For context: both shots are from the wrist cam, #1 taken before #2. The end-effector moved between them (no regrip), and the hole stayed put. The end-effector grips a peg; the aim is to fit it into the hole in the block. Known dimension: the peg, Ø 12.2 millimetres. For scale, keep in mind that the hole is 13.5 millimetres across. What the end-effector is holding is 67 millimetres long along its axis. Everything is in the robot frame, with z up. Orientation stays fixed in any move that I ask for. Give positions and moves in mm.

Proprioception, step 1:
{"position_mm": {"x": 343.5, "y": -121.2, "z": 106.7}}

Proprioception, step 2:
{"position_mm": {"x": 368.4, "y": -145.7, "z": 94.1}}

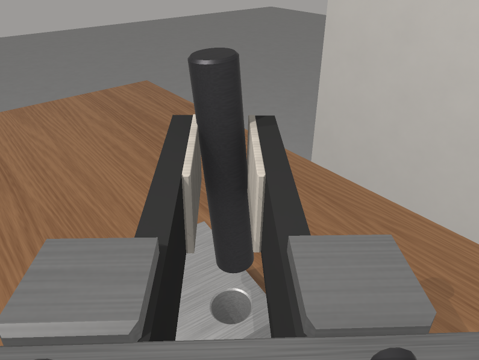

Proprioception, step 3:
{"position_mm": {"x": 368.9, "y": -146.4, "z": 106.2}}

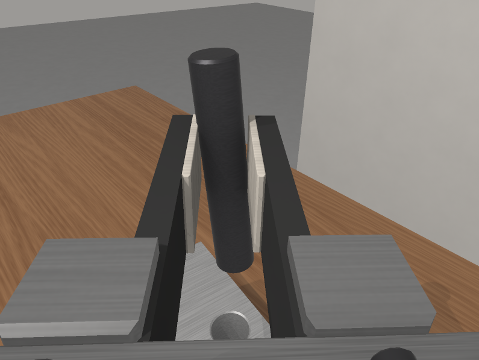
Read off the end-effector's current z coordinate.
106.2 mm
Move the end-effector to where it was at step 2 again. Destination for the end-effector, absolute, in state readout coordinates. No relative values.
{"x": 368.4, "y": -145.7, "z": 94.1}
